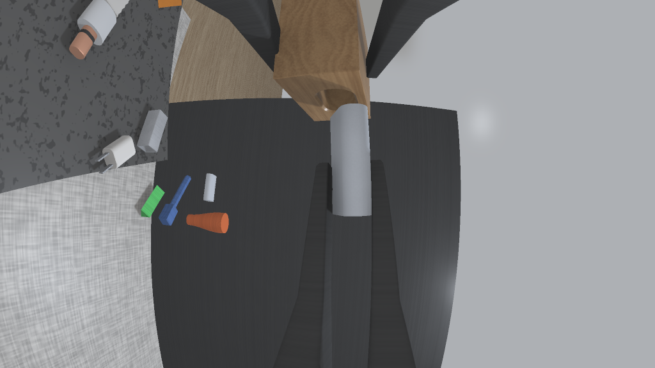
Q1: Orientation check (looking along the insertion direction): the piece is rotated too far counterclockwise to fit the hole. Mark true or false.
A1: False
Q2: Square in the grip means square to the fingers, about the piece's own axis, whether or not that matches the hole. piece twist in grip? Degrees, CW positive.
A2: +27°
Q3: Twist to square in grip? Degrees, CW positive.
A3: -27°
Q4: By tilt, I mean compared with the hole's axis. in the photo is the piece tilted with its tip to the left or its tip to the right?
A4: left
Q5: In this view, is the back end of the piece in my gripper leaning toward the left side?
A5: No
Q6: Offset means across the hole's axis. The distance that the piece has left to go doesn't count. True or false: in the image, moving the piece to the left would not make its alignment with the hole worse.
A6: True
